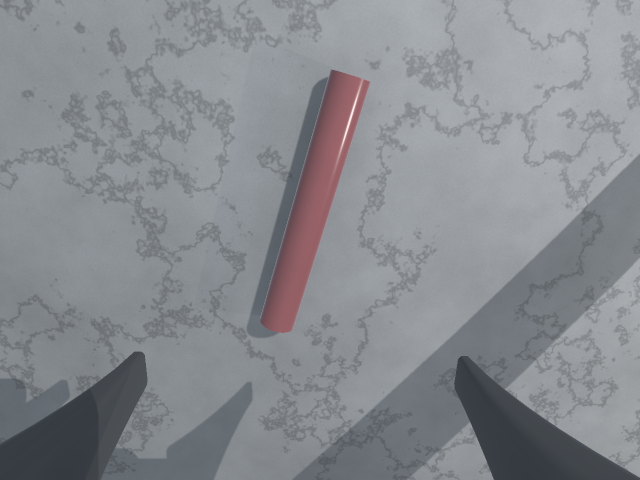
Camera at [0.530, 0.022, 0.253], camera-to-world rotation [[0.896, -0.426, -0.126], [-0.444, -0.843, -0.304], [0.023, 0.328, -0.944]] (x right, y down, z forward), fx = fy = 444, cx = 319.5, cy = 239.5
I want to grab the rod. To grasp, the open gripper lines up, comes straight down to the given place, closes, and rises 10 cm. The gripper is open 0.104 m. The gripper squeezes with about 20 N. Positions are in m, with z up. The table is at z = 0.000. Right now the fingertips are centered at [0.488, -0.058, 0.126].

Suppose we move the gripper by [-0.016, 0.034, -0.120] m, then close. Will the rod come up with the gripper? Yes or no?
Yes

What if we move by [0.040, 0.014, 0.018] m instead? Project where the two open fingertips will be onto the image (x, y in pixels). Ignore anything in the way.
[220, 312] and [594, 318]

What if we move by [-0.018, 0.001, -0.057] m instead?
[155, 307] and [381, 311]
